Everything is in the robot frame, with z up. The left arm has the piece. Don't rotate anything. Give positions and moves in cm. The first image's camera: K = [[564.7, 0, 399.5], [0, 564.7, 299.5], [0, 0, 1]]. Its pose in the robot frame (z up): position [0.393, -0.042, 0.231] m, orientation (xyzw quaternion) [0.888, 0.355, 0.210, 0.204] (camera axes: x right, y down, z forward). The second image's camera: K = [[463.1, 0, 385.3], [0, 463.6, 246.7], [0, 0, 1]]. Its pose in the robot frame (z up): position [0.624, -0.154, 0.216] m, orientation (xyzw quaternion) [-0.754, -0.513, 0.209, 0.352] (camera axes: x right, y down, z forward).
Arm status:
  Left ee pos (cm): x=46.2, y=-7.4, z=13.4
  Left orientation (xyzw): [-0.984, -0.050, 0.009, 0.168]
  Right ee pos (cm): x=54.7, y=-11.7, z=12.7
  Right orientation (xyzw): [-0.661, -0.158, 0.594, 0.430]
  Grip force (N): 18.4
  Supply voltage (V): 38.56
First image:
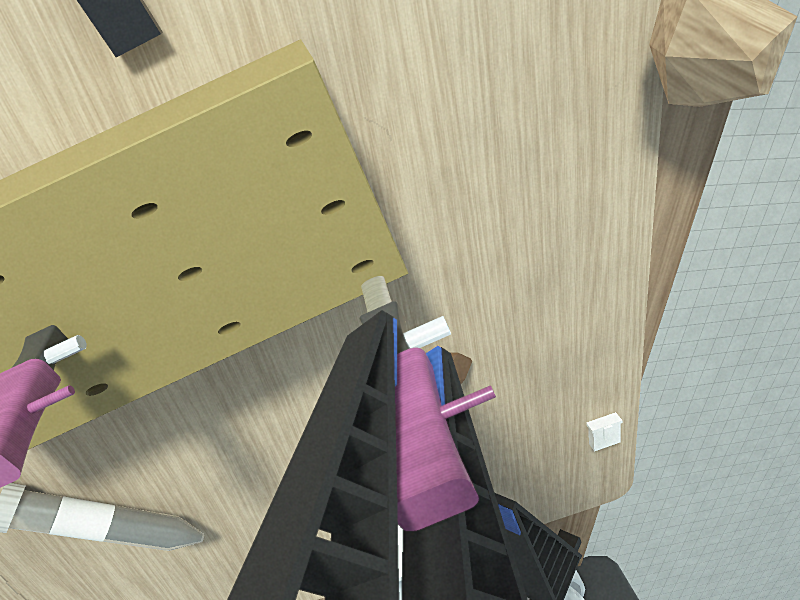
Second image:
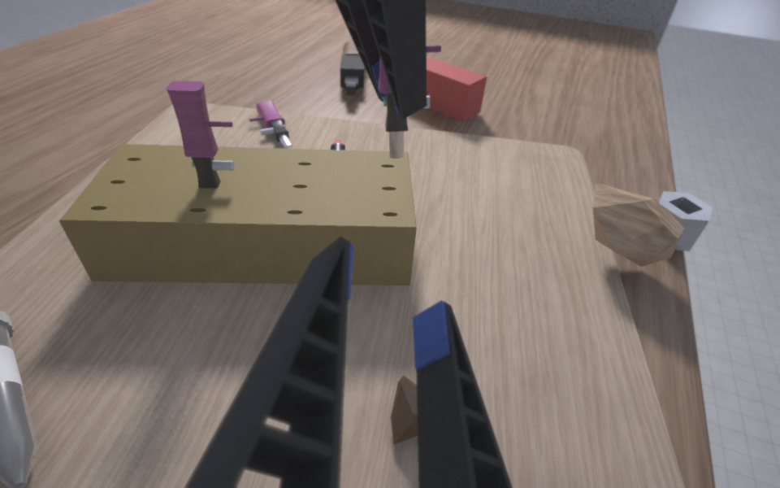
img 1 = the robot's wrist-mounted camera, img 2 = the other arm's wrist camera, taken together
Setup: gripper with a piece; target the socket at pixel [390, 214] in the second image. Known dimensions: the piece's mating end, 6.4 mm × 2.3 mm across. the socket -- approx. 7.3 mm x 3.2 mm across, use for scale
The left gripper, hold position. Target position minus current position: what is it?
x=0.0, y=0.0, z=0.0

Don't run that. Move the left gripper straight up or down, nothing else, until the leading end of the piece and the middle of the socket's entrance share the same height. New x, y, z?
x=46.2, y=-7.4, z=10.9
